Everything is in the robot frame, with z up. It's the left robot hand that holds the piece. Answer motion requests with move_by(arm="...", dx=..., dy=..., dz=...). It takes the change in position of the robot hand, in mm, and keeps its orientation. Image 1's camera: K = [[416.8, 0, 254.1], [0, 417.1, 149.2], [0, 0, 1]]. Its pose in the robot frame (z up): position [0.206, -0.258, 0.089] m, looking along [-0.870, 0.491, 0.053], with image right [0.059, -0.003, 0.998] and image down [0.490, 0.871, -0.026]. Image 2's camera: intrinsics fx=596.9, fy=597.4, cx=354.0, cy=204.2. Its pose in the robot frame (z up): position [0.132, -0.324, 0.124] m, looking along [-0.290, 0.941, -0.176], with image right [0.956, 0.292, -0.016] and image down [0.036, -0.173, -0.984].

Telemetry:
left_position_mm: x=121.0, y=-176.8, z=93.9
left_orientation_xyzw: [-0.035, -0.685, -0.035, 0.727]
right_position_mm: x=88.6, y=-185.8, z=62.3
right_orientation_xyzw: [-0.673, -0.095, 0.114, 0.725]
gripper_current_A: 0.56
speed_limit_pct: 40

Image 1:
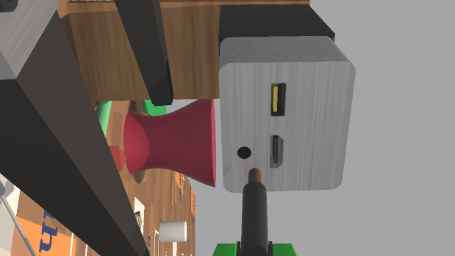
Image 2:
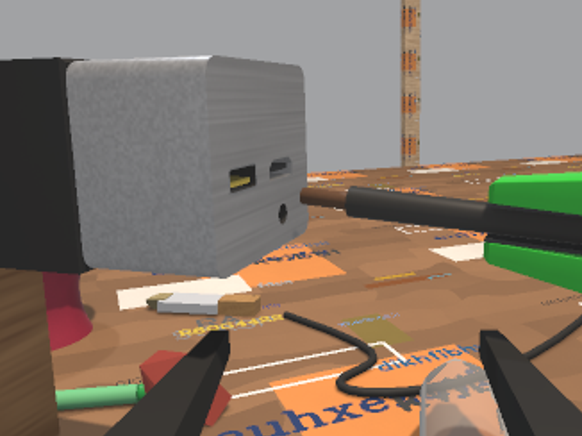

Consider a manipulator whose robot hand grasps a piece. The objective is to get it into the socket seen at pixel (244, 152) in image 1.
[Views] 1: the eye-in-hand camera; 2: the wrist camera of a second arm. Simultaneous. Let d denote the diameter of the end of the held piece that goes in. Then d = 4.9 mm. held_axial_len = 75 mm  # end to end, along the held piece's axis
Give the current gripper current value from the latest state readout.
0.56 A
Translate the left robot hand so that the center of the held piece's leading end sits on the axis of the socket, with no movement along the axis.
move_by(arm="left", dx=0.0, dy=-7.5, dz=-3.9)
